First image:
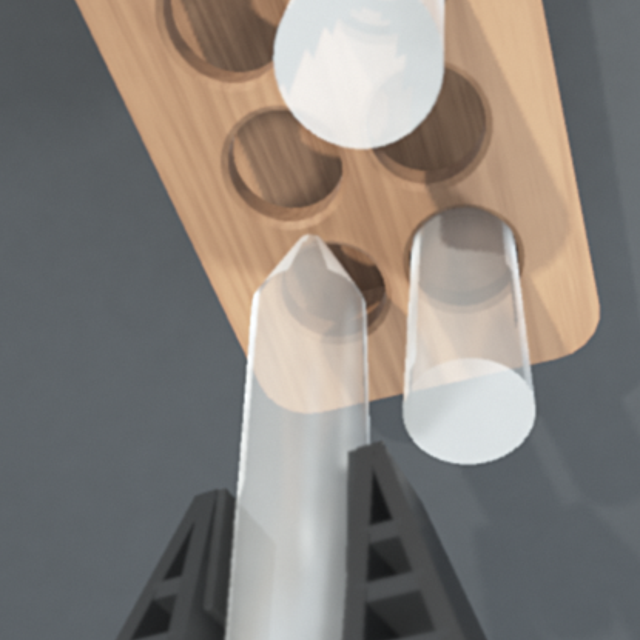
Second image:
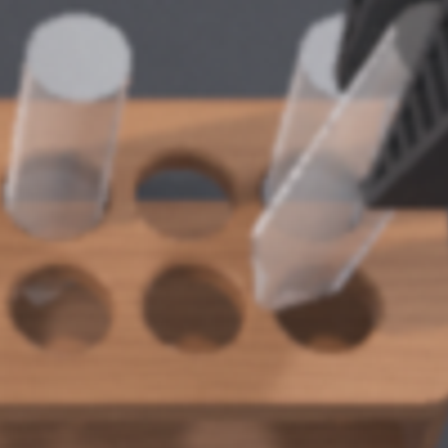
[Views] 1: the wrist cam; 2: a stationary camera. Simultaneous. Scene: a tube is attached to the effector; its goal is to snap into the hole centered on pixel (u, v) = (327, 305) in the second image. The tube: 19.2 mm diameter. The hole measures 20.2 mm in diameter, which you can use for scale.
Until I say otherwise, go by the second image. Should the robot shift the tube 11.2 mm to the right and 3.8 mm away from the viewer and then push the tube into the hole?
No. Tilt the tube's back end 12° to the left and 5° toward the viewer, pivoting on its tip. Then make that move, and guide it straight in.
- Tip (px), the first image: (311, 245)
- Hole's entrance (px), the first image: (333, 294)
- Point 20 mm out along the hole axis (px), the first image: (322, 352)
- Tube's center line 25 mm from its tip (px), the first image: (308, 342)
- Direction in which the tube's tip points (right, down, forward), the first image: [-0.03, -0.79, 0.61]
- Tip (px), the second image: (267, 299)
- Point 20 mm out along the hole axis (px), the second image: (343, 251)
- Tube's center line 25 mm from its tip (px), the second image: (315, 231)
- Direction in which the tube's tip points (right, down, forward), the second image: [-0.25, 0.52, 0.82]
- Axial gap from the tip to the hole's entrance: 2.1 mm
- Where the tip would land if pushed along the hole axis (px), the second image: (266, 304)
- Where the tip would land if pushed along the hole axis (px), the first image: (312, 240)

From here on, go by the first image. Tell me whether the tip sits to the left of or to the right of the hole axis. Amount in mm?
5.8 mm left

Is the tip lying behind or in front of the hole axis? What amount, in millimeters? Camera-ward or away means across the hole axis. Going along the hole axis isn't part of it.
10.3 mm in front
